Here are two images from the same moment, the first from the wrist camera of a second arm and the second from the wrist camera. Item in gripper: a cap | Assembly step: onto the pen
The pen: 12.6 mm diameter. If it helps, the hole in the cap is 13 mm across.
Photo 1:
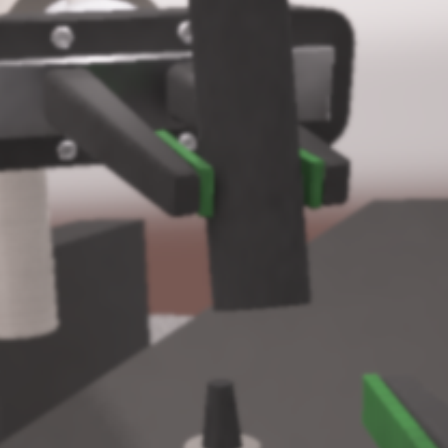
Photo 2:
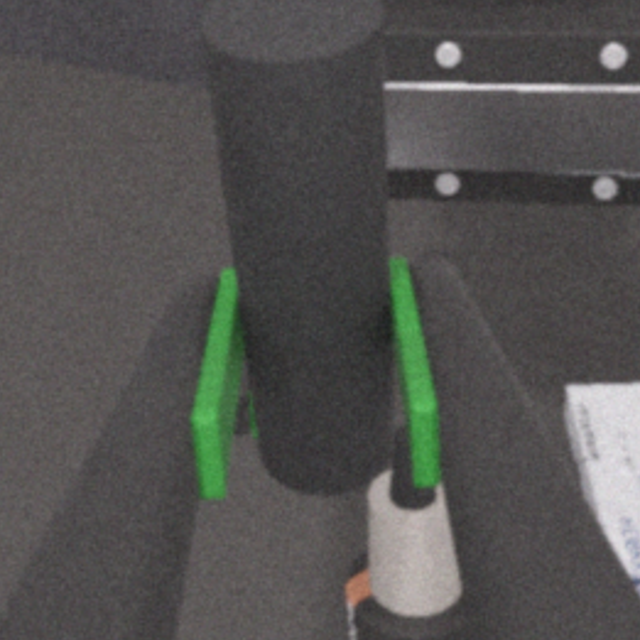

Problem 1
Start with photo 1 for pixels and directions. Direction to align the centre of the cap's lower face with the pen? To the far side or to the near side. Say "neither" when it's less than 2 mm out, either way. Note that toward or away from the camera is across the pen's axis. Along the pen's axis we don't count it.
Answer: near side

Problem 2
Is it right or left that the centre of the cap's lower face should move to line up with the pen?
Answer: left

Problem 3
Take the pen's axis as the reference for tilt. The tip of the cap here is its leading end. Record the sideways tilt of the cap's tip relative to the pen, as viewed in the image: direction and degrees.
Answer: Right, 3°

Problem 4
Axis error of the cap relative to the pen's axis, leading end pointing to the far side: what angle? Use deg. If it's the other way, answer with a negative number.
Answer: -10

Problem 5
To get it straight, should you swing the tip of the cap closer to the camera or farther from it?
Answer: farther
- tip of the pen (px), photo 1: (220, 382)
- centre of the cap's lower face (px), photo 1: (261, 307)
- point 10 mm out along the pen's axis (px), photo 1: (218, 316)
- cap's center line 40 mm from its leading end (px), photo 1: (241, 53)
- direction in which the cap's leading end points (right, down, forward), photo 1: [0.09, 0.99, 0.06]
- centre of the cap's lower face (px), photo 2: (326, 442)
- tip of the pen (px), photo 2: (410, 433)
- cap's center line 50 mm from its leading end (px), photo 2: (295, 65)
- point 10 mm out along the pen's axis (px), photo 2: (408, 367)
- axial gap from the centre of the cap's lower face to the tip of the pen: 8 mm
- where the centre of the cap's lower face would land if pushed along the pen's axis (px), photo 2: (330, 498)
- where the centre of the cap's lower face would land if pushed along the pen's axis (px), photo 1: (262, 357)
